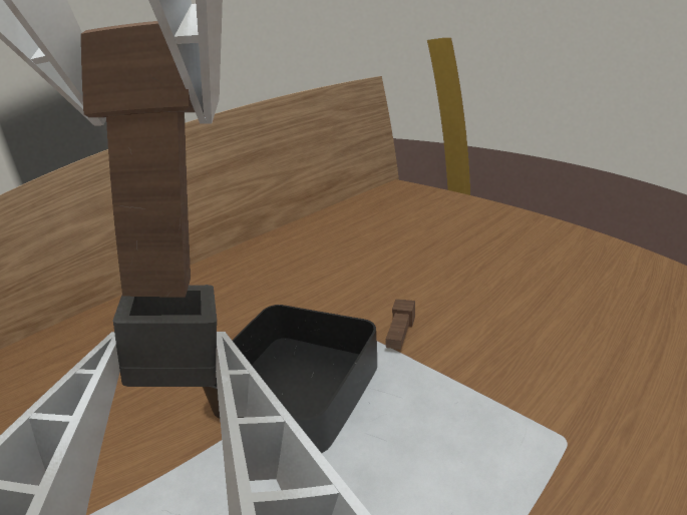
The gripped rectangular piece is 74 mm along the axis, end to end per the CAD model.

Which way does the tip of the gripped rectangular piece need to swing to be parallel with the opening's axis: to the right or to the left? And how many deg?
1.6 degrees left
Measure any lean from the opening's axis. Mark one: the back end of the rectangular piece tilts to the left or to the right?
left
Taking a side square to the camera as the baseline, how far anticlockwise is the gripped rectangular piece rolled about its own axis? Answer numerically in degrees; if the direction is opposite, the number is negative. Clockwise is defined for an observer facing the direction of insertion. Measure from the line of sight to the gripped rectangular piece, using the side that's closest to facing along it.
-13.2
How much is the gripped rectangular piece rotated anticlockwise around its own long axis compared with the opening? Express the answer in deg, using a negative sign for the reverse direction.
-6.4
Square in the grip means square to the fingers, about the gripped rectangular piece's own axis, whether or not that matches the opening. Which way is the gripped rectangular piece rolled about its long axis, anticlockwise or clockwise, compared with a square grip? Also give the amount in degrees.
13.1 degrees anticlockwise
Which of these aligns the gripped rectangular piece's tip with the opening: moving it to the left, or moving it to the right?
right
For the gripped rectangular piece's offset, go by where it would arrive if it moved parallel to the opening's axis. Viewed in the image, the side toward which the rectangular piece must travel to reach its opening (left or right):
Right
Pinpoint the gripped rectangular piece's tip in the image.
(157, 287)
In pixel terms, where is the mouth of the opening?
(166, 302)
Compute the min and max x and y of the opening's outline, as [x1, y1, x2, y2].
[129, 290, 201, 315]
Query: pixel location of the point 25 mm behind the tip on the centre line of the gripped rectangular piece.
(151, 206)
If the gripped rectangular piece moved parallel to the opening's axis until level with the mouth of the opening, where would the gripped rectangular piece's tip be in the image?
(158, 302)
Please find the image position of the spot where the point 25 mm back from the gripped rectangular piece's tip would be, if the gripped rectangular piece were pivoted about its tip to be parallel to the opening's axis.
(154, 206)
